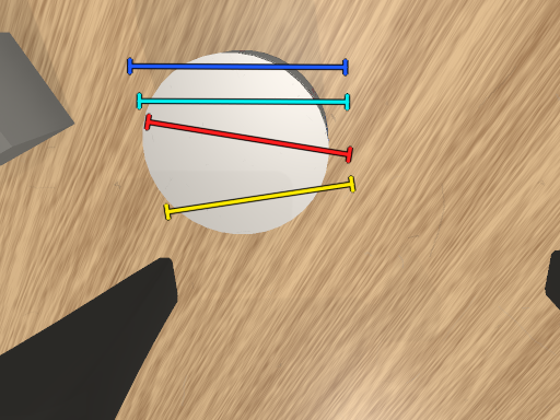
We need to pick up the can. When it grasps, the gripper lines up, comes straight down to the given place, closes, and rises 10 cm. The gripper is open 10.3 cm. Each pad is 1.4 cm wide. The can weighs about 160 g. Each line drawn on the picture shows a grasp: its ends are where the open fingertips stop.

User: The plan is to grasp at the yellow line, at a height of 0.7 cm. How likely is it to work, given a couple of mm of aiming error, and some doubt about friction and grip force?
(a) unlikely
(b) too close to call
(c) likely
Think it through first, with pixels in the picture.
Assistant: Open fingertips: (167, 211) and (351, 184)
Way in: clear.
The fingers overlap it by 2.8 cm from their tips.
They meet a corner or a slope.
That's too steep for friction to hold.
Answer: a
